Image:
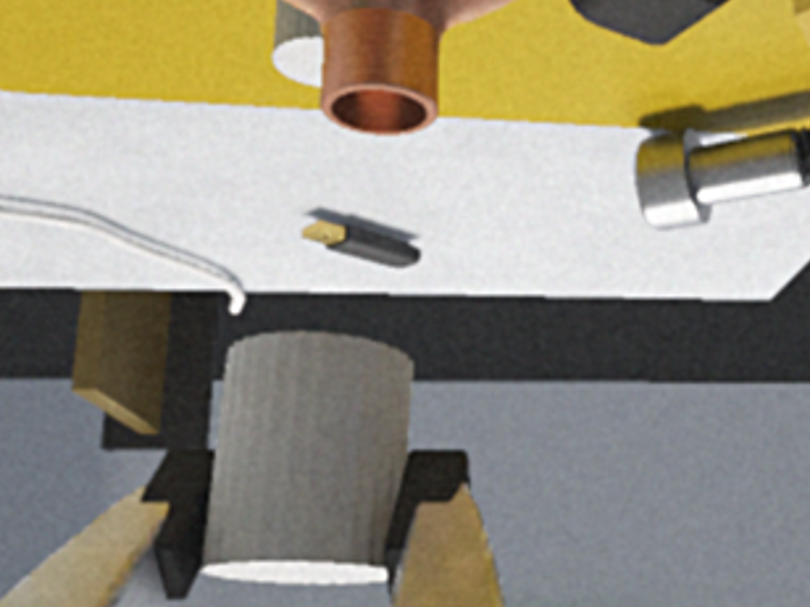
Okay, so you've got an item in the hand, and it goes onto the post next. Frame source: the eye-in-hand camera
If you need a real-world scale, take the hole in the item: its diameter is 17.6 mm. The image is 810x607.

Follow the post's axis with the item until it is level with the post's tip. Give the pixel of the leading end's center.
(334, 94)

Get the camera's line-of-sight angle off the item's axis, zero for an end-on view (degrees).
73

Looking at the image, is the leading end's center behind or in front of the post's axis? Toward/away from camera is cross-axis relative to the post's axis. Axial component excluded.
in front

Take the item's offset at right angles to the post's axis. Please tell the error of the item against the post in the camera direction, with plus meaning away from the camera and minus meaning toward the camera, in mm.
-4 mm

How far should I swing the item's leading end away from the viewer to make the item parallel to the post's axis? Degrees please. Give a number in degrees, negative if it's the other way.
-3

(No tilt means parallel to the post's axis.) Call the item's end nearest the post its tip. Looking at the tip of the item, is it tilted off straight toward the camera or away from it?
Away

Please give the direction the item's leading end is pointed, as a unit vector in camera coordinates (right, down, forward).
[0.00, -0.94, 0.34]

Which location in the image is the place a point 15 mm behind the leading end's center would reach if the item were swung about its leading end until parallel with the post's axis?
(316, 479)

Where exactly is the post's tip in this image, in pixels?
(379, 112)

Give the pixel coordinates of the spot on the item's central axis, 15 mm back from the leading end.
(311, 478)
